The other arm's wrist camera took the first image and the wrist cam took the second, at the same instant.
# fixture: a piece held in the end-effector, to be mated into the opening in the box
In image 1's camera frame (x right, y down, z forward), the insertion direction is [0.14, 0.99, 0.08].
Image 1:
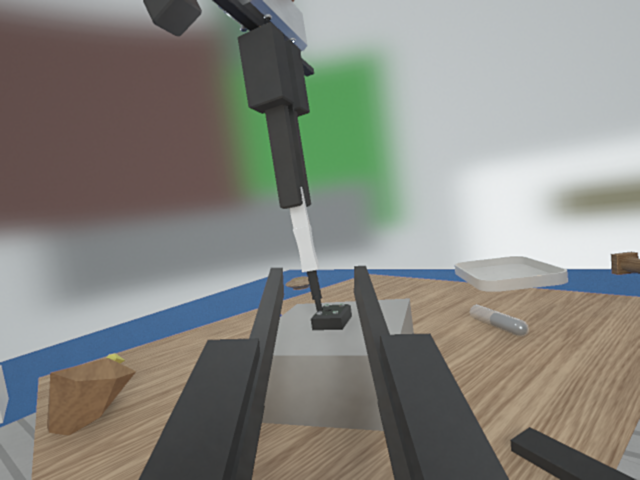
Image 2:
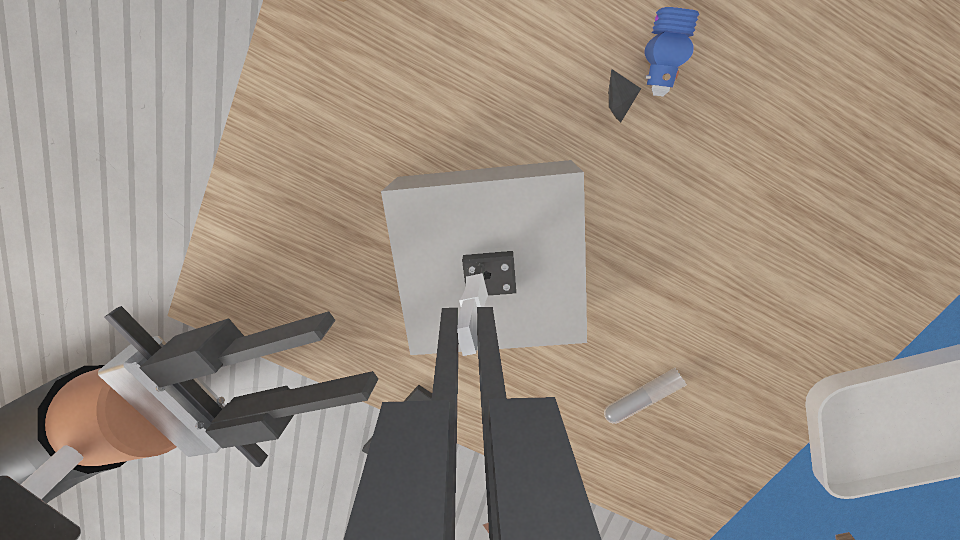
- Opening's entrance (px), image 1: (328, 310)
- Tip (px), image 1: (319, 310)
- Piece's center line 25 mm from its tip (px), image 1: (313, 278)
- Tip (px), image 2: (480, 267)
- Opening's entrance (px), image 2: (486, 275)
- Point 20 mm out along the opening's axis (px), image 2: (485, 289)
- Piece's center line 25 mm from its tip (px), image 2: (477, 281)
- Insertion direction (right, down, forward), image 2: [0.03, -0.36, 0.93]
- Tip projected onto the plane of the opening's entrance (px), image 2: (481, 266)
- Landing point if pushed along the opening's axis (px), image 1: (320, 311)
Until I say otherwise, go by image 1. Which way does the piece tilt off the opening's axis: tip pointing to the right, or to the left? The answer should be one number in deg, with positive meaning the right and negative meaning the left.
4
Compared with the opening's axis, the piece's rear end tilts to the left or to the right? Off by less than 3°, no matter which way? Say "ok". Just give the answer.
Left
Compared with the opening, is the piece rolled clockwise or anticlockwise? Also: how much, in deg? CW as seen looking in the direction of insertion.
Unclear from this view: probably between 2° clockwise and 28° anticlockwise. A closer look or another angle would help.
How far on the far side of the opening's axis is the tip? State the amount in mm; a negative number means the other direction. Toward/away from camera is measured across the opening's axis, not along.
-0.5
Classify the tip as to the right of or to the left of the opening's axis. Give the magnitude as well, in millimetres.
Left, 6.2 mm
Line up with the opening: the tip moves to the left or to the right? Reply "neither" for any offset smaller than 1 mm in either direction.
Right
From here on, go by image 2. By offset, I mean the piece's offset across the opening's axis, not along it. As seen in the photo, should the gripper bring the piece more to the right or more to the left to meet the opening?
It should bring it more to the right.
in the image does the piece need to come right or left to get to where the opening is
right
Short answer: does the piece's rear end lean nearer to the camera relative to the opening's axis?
Yes
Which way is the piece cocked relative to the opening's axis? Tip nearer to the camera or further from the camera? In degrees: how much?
Further, 4°
